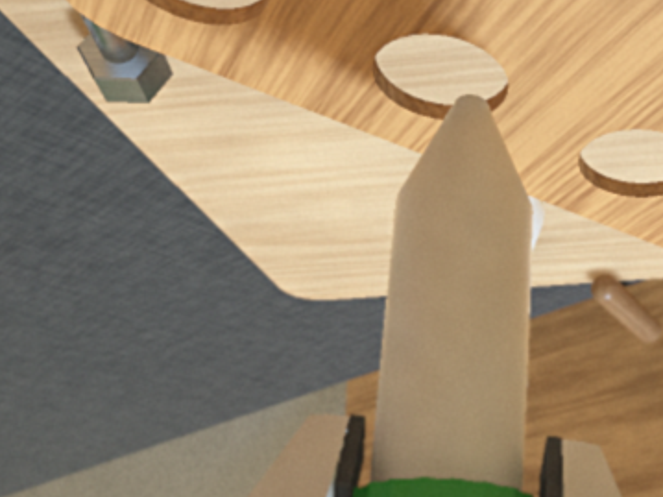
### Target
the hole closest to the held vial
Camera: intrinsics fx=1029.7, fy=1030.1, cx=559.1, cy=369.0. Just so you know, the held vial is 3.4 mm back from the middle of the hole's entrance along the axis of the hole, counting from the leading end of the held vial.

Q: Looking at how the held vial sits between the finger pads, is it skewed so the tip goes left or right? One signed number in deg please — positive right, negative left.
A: -3
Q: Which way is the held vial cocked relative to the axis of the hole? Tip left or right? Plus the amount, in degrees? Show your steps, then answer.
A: Tip at [471, 104]
50 mm back along its center line: [454, 369]
If it were straight, that would be at [438, 367]
The difference has a component of 16.1 px right
At about 6.32 px/mm, that's 16.1 / 6.32 = 2.5 mm
Its rear end leans asin(2.5 / 50) = 3° that way, so its tip points left
Answer: 3° left
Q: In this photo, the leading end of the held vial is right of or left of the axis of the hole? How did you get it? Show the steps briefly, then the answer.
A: Tip at [471, 104], hole at [440, 80]
Gap along the axis ≈ 3.4 mm
Pushed straight in, it lands at [473, 88]
Its miss has a component of 33.4 px right
Scale that way ≈ 5.71 px/mm
Offset = 33.4 / 5.71 = 5.8 mm
Answer: Right
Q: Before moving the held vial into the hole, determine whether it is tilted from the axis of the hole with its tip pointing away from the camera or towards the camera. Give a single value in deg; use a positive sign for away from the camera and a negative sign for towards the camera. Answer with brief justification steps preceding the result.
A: Tip at [471, 104]
50 mm back along its center line: [454, 369]
If it were straight, that would be at [438, 367]
The difference has a component of 0.4 px away from the camera
At about 2.24 px/mm, that's 0.4 / 2.24 = 0.2 mm
Its rear end leans asin(0.2 / 50) = 0° that way
Answer: 0
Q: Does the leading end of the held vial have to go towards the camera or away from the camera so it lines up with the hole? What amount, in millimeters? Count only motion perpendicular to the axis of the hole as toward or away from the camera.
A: 0.8 mm towards
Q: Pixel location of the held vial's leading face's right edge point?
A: [487, 106]
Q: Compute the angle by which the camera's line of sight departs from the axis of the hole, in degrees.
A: 54
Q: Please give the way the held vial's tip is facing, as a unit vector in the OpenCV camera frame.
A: [0.02, -0.94, 0.35]
